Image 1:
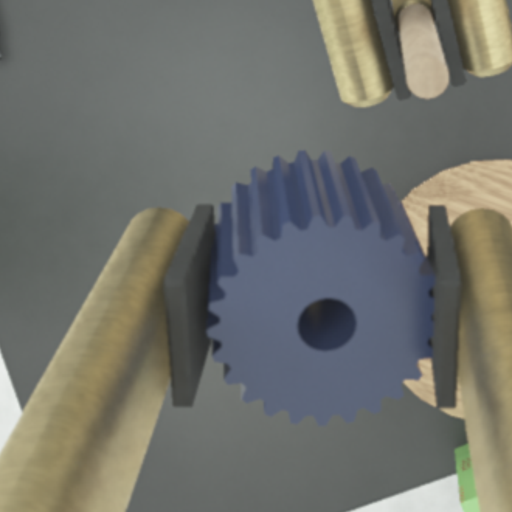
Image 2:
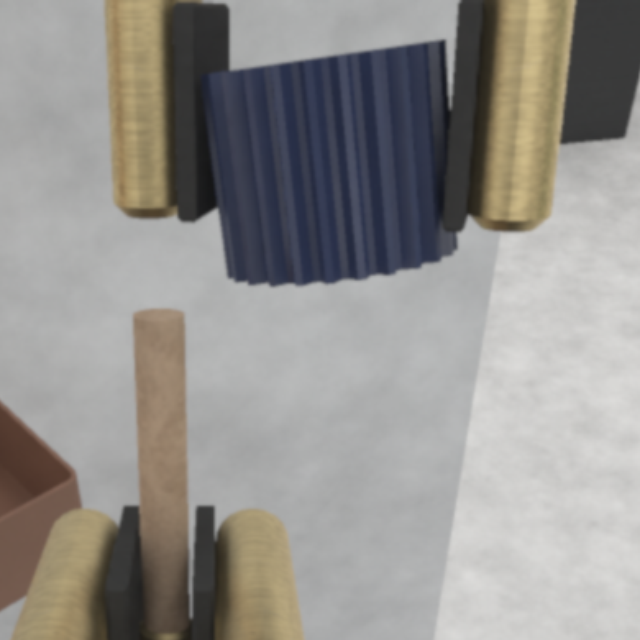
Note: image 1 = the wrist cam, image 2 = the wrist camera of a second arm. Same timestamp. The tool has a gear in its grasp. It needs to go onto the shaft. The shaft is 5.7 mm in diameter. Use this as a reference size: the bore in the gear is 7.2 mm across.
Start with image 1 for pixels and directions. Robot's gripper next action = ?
Swing the gear's rear end 7.6 degrees to the left, pivoting on its leading end. Shift the gear 16 mm to the right and 24 mm toward the viewer. Then guide it straight on.
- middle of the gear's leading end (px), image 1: (311, 244)
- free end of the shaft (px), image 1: (427, 78)
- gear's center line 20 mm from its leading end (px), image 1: (324, 310)
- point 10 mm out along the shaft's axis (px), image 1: (432, 98)
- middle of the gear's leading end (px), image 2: (340, 260)
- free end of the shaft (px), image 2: (158, 314)
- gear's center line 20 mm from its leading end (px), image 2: (324, 90)
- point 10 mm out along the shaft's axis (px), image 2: (156, 221)
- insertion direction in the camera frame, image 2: [0.01, 0.93, 0.38]
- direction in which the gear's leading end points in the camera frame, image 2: [0.14, 0.93, 0.35]
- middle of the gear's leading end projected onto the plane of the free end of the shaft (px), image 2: (339, 276)
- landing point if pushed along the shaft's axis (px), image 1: (311, 239)
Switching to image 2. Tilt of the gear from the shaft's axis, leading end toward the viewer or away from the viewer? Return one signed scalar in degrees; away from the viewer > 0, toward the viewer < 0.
-1.5
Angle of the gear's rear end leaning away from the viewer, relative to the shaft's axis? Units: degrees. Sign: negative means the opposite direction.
+1.5
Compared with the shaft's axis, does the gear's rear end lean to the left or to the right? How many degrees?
left, 7.5 degrees
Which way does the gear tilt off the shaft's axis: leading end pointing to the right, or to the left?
right
